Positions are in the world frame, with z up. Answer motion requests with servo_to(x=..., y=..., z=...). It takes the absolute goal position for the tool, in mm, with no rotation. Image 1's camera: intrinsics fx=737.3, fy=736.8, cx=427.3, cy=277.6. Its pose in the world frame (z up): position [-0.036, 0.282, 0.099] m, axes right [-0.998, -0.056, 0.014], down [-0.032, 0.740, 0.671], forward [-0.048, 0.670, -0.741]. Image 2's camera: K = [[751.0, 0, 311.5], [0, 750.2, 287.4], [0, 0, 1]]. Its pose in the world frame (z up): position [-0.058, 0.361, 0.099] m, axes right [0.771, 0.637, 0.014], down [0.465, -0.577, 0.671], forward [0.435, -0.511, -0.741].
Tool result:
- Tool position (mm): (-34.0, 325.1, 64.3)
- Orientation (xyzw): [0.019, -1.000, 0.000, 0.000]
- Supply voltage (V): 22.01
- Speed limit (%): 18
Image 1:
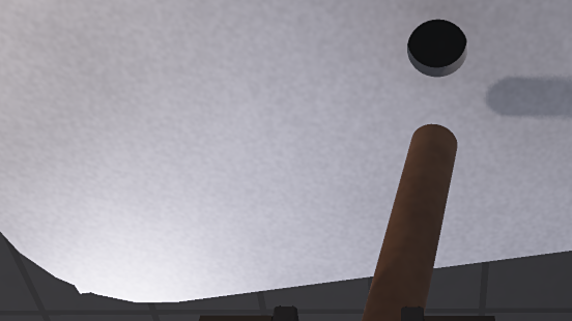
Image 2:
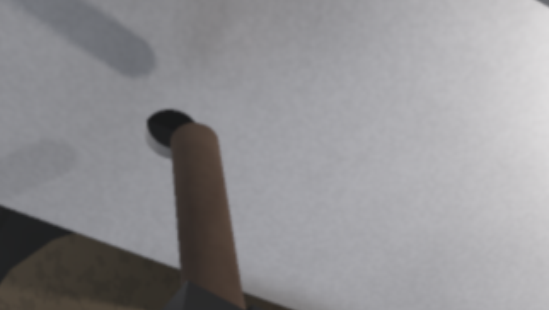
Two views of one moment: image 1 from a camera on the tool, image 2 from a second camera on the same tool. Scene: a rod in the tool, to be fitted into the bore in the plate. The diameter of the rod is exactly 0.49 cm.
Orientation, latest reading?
[0.019, -1.000, 0.000, 0.000]
